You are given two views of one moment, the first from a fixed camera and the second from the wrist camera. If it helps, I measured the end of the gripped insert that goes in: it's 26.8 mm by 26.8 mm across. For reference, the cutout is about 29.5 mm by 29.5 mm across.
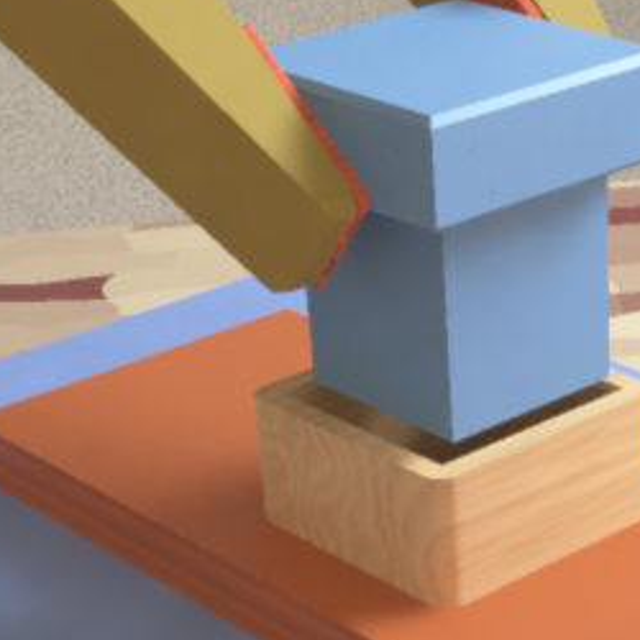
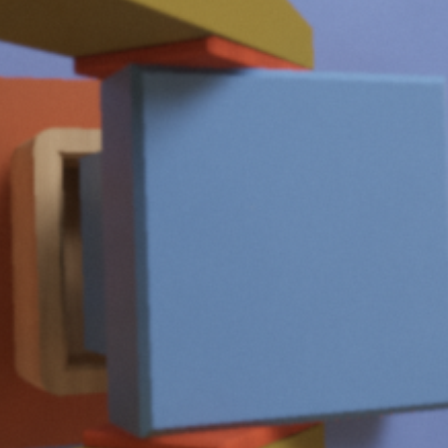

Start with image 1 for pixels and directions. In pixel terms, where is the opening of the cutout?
(452, 390)

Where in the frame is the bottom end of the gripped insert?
(461, 378)

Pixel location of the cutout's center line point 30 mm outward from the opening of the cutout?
(441, 162)

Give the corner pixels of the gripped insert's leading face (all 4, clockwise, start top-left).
(313, 381), (468, 322), (609, 376), (453, 442)

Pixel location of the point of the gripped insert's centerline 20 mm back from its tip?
(454, 229)

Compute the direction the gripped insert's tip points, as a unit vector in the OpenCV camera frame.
[0.02, 0.86, 0.51]

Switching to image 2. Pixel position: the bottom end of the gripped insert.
(171, 250)

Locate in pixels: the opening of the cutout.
(163, 258)

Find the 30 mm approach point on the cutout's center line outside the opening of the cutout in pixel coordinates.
(249, 256)

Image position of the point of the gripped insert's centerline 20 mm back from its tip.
(225, 248)

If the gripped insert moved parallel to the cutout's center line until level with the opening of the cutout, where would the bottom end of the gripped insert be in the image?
(167, 251)

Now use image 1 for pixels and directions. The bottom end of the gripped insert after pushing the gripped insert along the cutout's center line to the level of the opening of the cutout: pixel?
(462, 389)

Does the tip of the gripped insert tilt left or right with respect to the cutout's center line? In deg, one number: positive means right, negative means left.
0.1

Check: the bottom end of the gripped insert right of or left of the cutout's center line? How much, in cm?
0.13 cm right

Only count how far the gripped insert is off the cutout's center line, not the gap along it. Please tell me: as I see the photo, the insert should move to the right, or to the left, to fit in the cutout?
To the left

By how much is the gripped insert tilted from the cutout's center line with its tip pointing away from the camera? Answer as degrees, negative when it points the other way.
0.0
